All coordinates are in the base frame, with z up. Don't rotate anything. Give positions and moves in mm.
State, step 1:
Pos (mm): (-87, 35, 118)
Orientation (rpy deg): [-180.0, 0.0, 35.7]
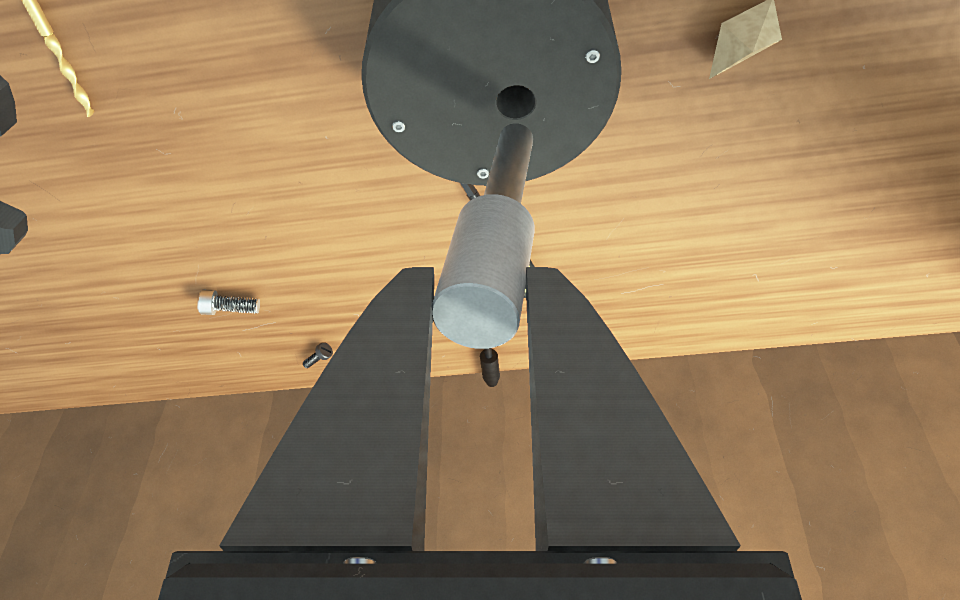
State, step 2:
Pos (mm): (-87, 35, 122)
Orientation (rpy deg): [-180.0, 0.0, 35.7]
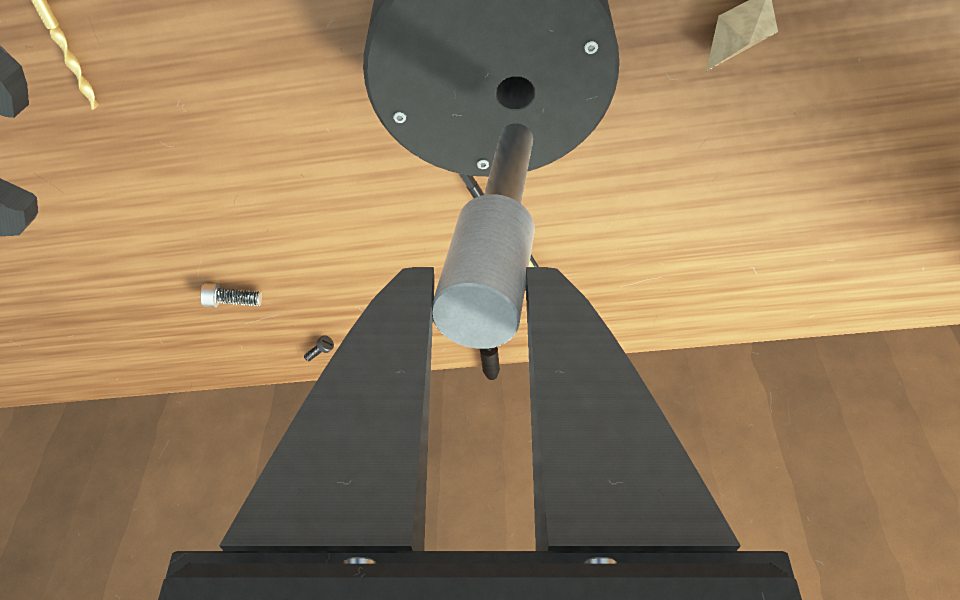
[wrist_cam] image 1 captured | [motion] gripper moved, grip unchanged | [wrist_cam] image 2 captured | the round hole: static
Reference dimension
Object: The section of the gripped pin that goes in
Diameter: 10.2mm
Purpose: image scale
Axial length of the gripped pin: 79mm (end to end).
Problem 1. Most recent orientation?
[-180.0, 0.0, 35.7]

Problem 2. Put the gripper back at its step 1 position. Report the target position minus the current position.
(0, 0, -4)

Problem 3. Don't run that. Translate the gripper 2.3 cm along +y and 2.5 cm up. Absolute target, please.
(-87, 58, 147)
